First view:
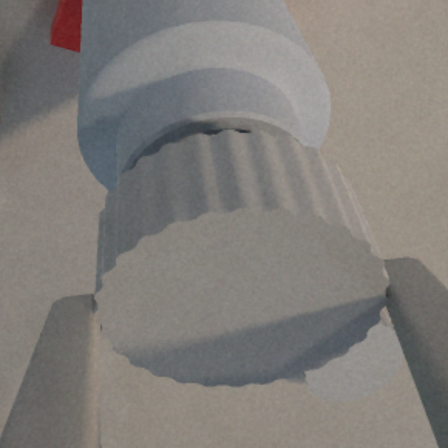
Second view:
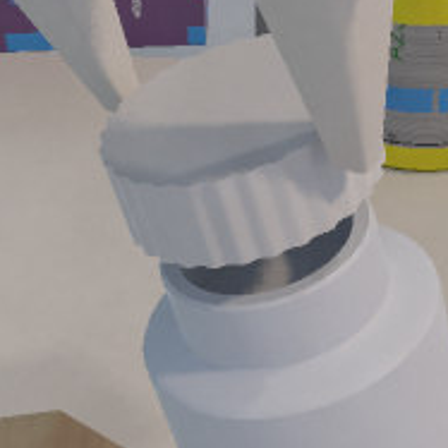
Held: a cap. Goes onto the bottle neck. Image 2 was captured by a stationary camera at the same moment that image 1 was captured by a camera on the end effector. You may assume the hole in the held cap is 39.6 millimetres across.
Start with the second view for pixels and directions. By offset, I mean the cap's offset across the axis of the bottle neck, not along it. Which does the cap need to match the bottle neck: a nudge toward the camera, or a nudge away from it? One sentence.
It needs a nudge toward the camera.
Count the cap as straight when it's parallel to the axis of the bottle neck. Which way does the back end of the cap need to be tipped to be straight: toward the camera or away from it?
The back end needs to be tipped toward the camera.
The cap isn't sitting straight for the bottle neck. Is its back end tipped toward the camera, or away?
Away
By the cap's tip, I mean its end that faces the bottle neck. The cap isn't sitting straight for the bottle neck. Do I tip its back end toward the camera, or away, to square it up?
Toward
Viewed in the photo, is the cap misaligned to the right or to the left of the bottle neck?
Right
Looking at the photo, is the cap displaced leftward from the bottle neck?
No
